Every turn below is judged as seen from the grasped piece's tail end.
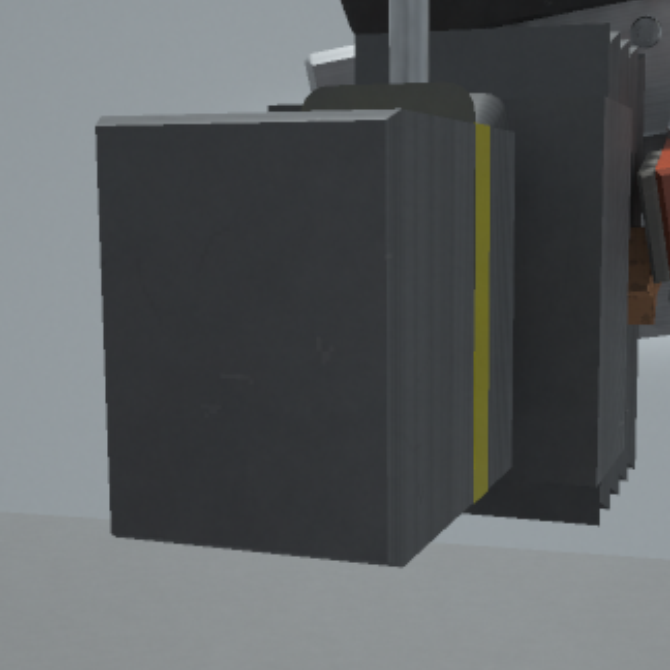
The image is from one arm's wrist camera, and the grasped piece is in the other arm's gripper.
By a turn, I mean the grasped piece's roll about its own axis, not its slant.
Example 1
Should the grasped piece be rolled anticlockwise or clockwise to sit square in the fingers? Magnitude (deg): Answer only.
9 degrees clockwise
